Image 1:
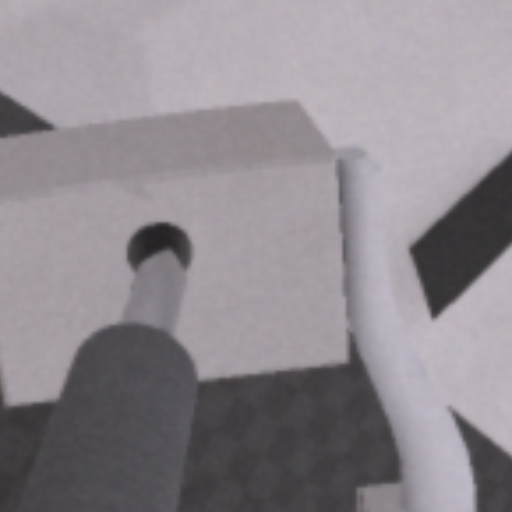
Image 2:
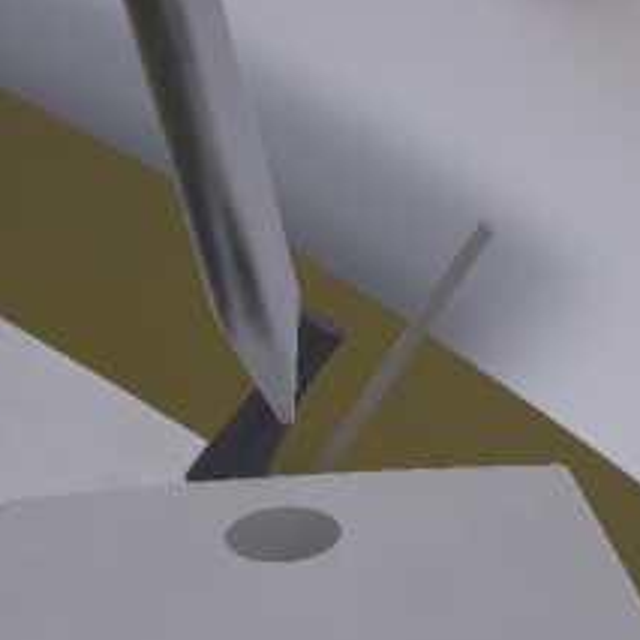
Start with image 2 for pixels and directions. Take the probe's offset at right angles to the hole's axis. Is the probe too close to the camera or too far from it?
Too far

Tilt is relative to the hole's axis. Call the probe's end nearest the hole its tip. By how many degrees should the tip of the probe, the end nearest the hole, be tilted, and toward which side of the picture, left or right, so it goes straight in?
10° to the left

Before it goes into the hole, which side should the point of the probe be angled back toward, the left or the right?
It should be angled back toward the left.

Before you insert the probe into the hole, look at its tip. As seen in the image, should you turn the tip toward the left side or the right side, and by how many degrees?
The left side, 10 degrees

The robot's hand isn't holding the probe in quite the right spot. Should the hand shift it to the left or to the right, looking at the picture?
It should shift it to the left.

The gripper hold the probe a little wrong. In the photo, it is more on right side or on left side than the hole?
Right side

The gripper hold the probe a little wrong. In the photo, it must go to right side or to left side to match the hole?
Left side
